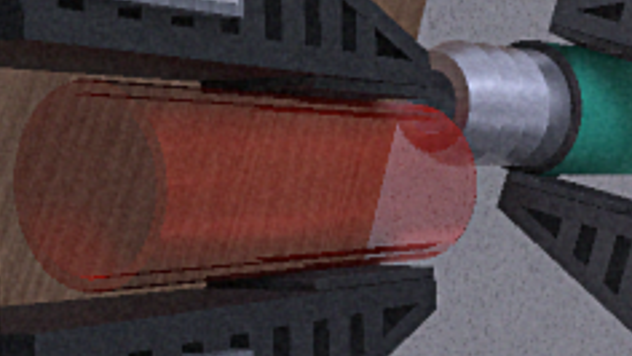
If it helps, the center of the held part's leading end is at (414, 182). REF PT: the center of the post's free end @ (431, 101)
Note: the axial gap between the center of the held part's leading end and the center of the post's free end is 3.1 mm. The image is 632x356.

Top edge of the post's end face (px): (431, 51)
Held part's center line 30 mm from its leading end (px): (164, 185)

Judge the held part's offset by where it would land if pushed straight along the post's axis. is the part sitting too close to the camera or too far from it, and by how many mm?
too close to the camera, 1 mm

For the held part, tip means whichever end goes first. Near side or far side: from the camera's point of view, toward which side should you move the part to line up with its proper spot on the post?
Far side

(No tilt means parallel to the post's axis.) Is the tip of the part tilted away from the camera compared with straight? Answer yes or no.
yes

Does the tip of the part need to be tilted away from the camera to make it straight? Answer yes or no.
no
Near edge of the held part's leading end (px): (478, 184)
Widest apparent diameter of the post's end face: 101 px
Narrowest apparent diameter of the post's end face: 75 px
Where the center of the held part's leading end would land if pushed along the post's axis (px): (435, 181)
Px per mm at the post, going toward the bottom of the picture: 8.7
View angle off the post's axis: 46°
